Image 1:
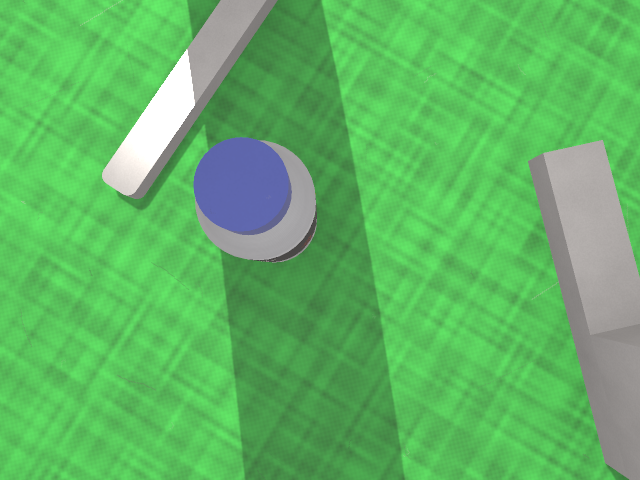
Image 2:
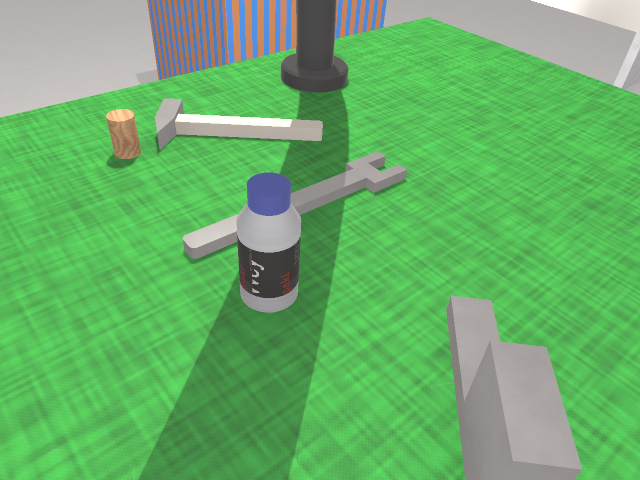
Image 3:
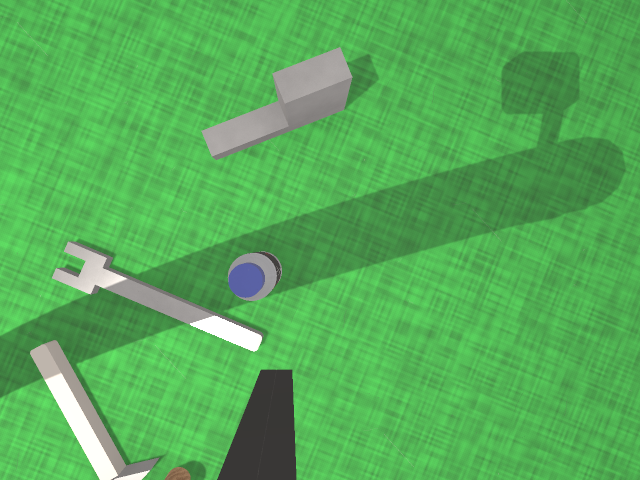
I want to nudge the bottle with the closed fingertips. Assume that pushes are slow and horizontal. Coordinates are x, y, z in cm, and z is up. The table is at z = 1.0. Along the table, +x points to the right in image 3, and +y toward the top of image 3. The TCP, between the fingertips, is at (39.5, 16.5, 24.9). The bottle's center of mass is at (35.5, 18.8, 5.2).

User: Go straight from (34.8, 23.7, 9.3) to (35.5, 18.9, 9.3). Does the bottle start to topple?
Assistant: Yes.
